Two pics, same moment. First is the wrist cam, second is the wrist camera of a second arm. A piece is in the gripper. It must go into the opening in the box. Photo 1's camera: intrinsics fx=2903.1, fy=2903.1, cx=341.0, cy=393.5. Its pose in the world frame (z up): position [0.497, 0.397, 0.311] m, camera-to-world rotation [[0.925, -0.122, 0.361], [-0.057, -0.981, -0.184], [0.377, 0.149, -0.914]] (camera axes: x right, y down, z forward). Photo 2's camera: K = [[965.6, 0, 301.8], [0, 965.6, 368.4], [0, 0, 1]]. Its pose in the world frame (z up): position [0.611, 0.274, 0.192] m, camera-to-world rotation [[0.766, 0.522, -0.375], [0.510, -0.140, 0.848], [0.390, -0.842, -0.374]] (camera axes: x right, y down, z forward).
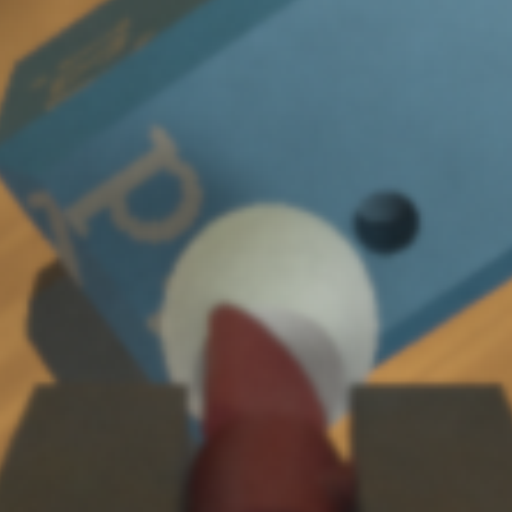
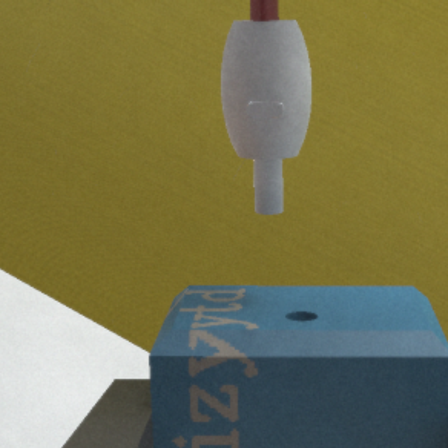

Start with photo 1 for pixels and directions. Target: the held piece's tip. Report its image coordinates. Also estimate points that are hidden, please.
(270, 235)

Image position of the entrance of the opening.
(386, 223)

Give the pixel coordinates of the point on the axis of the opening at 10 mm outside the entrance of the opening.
(393, 273)

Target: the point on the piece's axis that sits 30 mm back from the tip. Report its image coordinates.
(268, 435)

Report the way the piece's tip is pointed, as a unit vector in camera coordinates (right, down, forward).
[-0.02, -0.35, 0.93]

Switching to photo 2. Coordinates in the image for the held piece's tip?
(269, 211)

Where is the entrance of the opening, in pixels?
(301, 316)

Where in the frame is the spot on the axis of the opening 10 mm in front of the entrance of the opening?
(302, 236)

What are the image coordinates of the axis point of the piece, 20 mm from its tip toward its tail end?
(265, 43)

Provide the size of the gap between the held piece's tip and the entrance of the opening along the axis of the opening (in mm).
11.7 mm

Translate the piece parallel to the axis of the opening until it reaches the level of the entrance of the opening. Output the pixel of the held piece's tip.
(269, 302)

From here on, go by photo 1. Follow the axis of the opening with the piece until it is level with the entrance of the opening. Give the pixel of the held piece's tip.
(270, 178)

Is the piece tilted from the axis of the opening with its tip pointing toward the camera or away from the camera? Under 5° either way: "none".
none

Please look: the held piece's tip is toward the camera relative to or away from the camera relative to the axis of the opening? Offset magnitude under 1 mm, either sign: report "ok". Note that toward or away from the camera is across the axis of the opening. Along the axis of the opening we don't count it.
Toward

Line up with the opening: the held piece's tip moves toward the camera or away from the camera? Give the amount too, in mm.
Away, 3.3 mm

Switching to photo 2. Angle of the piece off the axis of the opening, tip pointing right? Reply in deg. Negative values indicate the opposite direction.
+1

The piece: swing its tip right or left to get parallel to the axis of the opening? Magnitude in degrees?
Left, 1°

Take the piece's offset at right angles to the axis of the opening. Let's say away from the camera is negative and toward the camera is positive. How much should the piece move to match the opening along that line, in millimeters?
+6.2 mm

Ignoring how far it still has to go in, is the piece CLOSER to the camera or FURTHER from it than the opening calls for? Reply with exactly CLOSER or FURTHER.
FURTHER
